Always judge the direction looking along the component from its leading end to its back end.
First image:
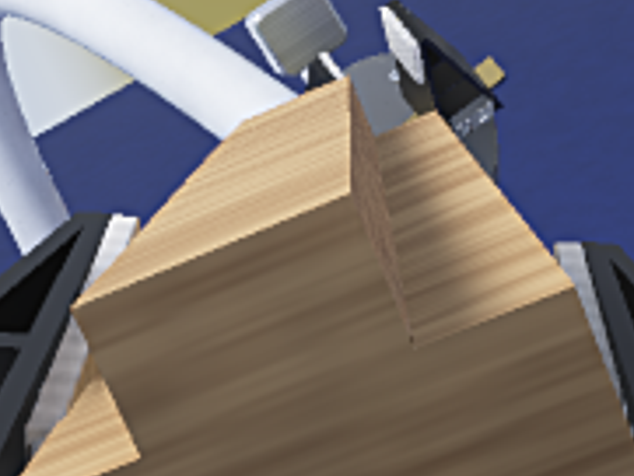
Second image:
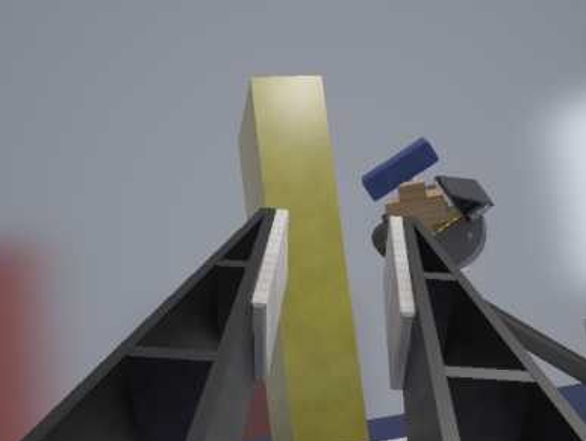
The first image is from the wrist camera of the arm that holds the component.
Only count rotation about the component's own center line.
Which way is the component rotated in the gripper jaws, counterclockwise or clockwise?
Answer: clockwise
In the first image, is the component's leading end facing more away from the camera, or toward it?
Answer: away
